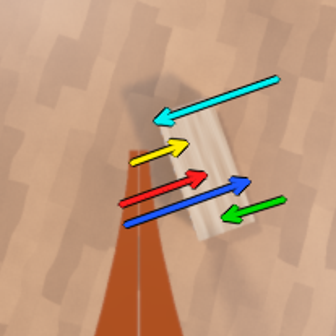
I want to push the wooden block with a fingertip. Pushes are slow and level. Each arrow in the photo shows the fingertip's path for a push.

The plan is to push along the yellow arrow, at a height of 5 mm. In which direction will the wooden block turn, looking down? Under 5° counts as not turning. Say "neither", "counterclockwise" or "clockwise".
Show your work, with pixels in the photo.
The push goes from (132, 162) to (185, 143).
In the photo, it goes mostly right.
The center of mass is at (202, 164).
The push's line passes above the center of mass.
Pushing right, above the center of mass, turns it clockwise.
Answer: clockwise
